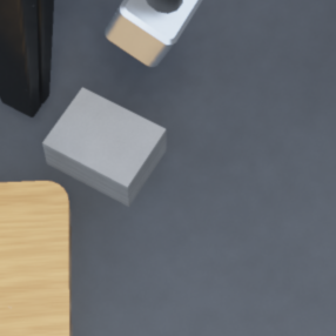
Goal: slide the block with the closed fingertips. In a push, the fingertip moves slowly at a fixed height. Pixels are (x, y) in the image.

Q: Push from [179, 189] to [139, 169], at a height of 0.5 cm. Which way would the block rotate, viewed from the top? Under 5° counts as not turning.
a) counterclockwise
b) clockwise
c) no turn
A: c

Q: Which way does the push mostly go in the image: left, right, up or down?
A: left
